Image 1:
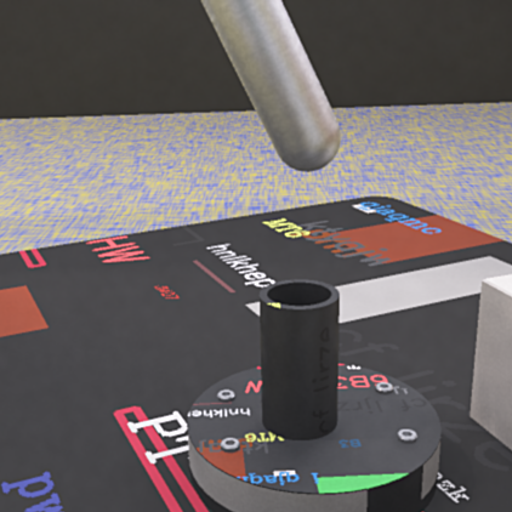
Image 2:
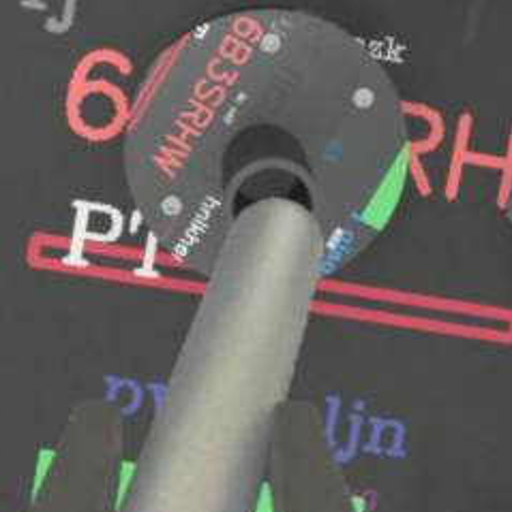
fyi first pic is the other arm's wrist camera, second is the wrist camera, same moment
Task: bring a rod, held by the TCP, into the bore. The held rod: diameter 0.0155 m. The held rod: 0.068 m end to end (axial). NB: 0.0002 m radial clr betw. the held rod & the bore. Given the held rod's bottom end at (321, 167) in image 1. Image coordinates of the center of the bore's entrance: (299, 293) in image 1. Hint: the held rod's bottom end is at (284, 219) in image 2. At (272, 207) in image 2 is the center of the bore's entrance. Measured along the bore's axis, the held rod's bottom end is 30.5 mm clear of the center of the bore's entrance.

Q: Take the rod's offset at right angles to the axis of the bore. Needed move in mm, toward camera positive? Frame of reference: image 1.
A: 3.7 mm
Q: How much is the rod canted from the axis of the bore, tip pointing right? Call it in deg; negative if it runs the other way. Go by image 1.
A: 25
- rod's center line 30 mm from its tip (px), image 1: (264, 48)
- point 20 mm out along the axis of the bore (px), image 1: (299, 214)
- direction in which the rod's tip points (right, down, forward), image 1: [0.47, 0.84, 0.29]
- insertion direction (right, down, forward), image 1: [0.05, 0.93, 0.37]
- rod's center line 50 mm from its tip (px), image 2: (206, 456)
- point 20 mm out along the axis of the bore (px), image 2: (278, 237)
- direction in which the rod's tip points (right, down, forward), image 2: [0.21, -0.42, 0.88]
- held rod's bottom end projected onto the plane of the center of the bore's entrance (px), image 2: (274, 175)
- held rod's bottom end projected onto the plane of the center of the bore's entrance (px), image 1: (320, 288)
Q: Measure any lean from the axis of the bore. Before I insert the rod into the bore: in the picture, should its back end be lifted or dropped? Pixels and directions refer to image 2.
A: Lifted
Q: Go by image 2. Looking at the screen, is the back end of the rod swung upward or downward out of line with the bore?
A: downward
